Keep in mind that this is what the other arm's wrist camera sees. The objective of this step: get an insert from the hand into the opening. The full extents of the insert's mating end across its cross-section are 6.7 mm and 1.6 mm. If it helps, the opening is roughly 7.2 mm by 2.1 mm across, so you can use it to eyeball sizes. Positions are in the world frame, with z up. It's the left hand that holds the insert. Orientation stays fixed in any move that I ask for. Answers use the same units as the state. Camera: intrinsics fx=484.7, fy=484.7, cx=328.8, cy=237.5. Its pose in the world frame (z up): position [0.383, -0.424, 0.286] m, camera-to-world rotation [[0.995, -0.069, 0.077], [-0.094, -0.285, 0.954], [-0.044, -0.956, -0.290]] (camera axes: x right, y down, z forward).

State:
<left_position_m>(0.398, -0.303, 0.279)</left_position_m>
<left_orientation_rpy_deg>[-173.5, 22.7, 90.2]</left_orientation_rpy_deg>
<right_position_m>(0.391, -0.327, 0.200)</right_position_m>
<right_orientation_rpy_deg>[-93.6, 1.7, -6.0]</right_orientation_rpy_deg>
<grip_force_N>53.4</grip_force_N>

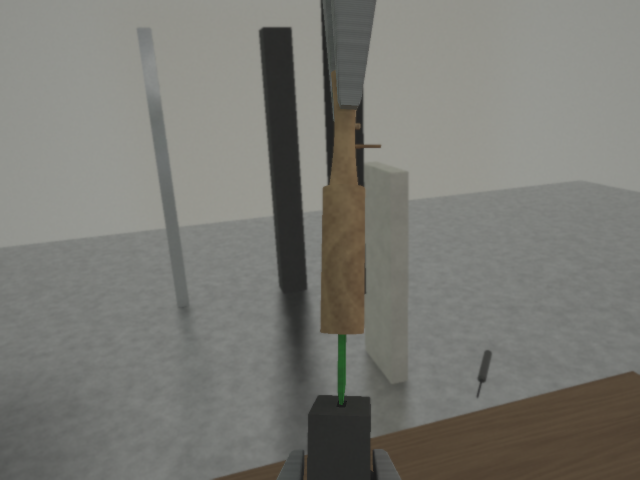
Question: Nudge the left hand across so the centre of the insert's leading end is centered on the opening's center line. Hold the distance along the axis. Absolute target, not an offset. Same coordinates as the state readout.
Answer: (0.398, -0.303, 0.279)
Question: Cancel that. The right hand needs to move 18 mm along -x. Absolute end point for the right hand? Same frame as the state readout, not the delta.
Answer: (0.373, -0.327, 0.200)
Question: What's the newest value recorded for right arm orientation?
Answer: [-93.6, 1.7, -6.0]
